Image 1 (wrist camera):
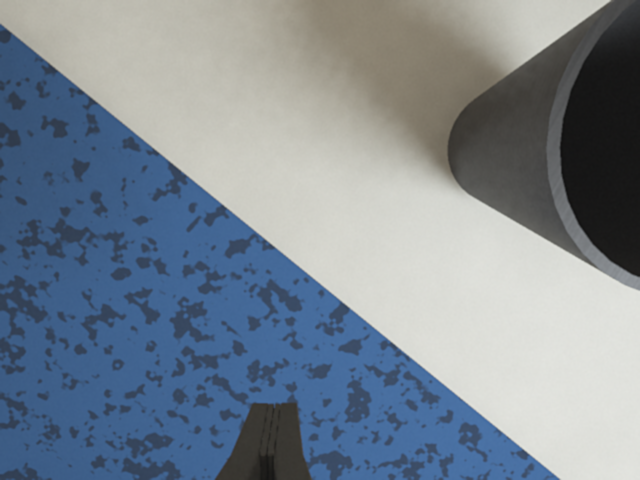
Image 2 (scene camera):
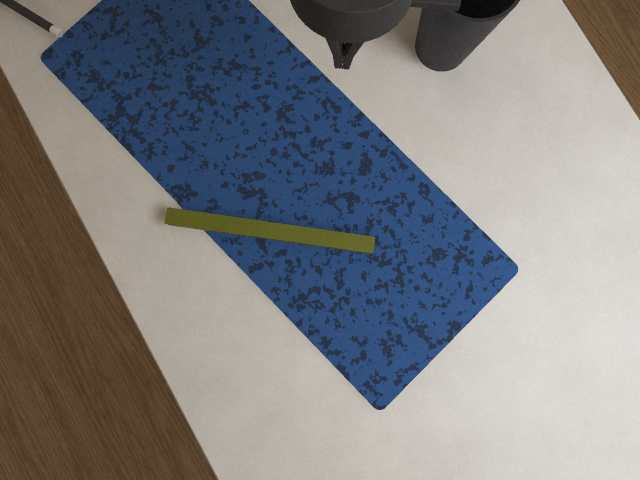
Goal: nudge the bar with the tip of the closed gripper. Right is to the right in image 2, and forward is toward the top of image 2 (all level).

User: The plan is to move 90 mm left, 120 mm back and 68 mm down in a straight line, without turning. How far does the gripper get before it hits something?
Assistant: All the way
